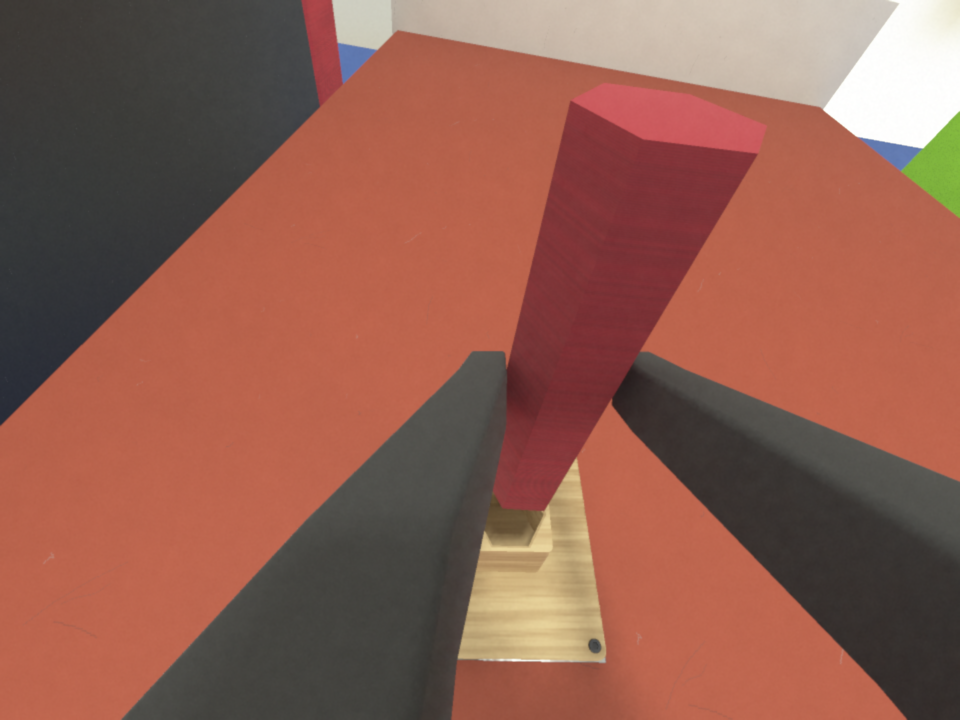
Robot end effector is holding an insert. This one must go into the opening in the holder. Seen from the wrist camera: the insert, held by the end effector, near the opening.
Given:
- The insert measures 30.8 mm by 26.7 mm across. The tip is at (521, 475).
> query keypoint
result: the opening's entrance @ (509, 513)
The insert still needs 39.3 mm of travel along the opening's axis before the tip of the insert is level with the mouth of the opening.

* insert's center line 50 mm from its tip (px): (553, 399)
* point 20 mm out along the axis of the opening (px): (513, 497)
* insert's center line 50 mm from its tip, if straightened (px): (539, 406)
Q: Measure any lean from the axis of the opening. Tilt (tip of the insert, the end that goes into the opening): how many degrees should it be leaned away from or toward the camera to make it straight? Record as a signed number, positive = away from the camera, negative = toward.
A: 4.3°
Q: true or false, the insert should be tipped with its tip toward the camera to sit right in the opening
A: false
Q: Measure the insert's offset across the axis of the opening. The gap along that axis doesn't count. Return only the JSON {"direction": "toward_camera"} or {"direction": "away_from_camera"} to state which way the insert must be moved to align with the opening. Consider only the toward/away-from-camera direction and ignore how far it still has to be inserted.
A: {"direction": "toward_camera"}
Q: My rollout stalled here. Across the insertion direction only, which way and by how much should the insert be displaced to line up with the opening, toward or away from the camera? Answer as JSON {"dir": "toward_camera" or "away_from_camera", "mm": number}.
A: {"dir": "toward_camera", "mm": 2.4}
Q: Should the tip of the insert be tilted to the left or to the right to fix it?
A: The tip should be tilted to the right.
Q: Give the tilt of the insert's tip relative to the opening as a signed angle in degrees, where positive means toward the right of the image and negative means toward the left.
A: -3.9°
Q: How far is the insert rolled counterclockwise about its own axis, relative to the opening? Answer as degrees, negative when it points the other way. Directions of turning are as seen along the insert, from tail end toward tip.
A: -1.0
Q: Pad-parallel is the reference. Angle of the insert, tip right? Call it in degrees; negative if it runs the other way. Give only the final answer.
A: -7.5
